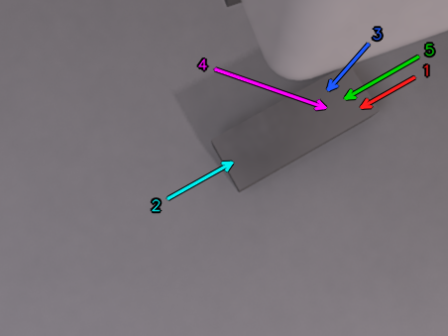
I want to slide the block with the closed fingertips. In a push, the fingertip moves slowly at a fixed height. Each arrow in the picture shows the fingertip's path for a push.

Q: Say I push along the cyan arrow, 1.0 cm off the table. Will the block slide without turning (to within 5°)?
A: Yes
